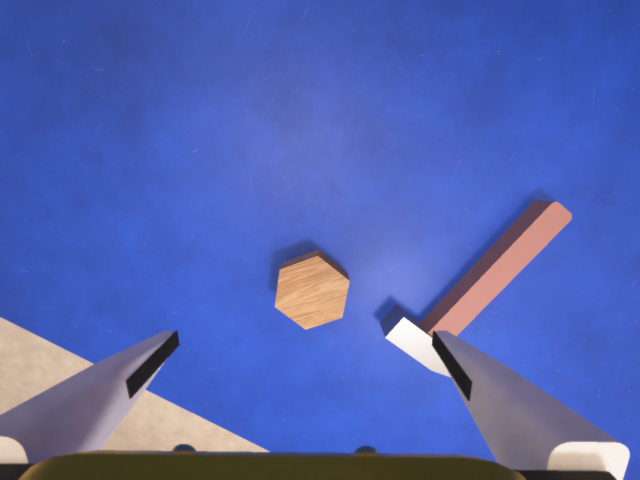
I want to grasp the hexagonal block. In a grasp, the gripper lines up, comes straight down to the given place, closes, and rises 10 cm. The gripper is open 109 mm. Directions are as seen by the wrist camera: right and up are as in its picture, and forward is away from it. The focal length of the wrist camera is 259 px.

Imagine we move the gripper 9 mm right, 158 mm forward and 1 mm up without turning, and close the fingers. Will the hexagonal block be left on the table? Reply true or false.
false

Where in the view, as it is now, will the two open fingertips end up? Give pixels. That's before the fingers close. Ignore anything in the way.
(269, 280) and (374, 279)
